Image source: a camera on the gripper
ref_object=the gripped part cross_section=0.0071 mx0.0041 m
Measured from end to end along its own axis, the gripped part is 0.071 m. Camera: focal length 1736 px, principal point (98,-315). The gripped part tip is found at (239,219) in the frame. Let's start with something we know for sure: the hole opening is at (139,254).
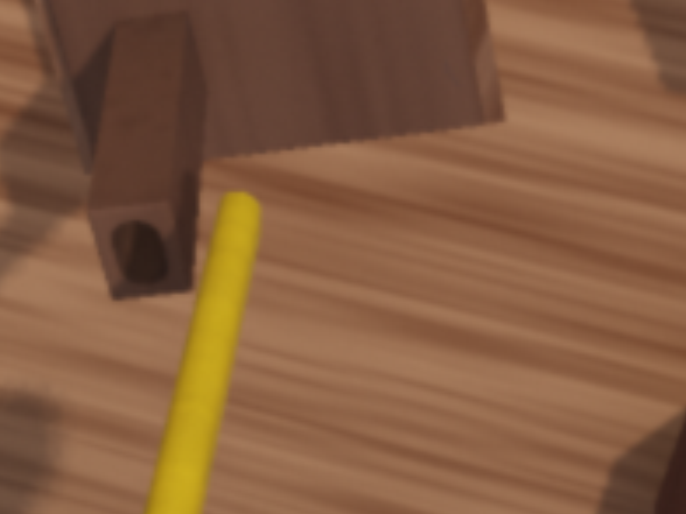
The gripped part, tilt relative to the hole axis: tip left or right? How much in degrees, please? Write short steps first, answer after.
Tip at (239,219)
30 mm back along its center line: (182,472)
If it were straight, that would be at (229,470)
The difference has a component of 46.9 px left
At about 12.54 px/mm, that's 46.9 / 12.54 = 3.7 mm
Its rear end leans asin(3.7 / 30) = 7° that way, so its tip points right
Answer: right, 7 deg

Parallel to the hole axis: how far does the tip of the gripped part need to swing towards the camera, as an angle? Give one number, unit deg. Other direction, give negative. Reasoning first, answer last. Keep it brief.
If it were straight, the gripped part would be seen about 40° from end-on
It's seen about 42° from end-on
Its rear end leans 42 - 40 = 2° farther from the camera, so its tip points closer to the camera
Answer: -2

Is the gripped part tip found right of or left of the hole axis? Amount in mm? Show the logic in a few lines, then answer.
Tip at (239,219), hole at (139,254)
Gap along the axis ≈ 2.7 mm
Pushed straight in, it lands at (240,200)
Its miss has a component of 96.2 px right
Scale that way ≈ 10.21 px/mm
Offset = 96.2 / 10.21 = 9.4 mm
Answer: right, 9.4 mm

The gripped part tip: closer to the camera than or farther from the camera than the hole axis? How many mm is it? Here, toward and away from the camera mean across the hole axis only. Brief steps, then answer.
Tip at (239,219), hole at (139,254)
Gap along the axis ≈ 2.7 mm
Pushed straight in, it lands at (240,200)
Its miss has a component of 64.3 px closer to the camera
Scale that way ≈ 8.11 px/mm
Offset = 64.3 / 8.11 = 7.9 mm
Answer: closer, 7.9 mm

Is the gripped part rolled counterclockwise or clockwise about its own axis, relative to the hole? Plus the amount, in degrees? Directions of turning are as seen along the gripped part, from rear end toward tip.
clockwise, 13 deg

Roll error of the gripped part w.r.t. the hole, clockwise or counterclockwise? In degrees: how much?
clockwise, 13 deg

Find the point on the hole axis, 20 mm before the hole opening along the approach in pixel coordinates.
(121,409)

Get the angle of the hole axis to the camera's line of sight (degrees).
41 deg

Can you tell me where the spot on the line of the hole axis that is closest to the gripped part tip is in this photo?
(137,273)
